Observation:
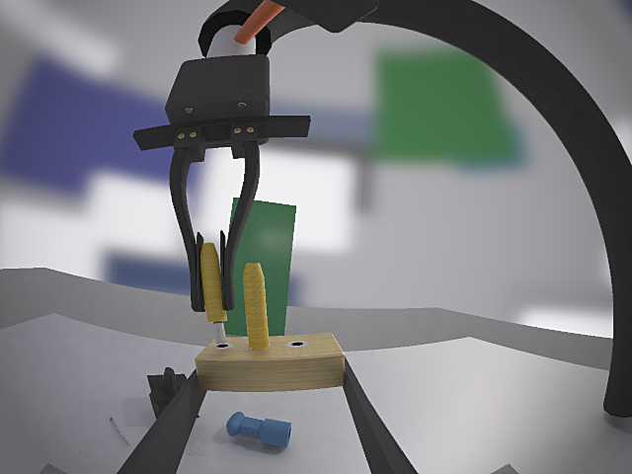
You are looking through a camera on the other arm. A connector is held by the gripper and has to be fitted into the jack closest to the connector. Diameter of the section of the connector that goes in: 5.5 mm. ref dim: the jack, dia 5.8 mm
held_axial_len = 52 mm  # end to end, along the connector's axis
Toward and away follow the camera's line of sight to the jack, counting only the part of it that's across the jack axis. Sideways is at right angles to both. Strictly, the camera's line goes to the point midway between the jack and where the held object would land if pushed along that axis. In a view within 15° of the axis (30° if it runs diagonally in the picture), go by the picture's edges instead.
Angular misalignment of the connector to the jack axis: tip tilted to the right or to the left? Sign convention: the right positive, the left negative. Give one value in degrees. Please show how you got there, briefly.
Tip at (221, 343)
50 mm back along its center line: (208, 247)
If it were straight, that would be at (214, 241)
The difference has a component of 5.9 px to the left
At about 1.93 px/mm, that's 5.9 / 1.93 = 3.1 mm
Its rear end leans asin(3.1 / 50) = 4° that way, so its tip points to the right
=> 4

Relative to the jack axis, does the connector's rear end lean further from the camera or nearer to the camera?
Further
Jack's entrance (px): (222, 345)
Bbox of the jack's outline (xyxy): [216, 344, 228, 347]
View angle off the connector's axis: 88 deg
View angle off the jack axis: 73 deg
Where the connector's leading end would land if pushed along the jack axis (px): (221, 346)
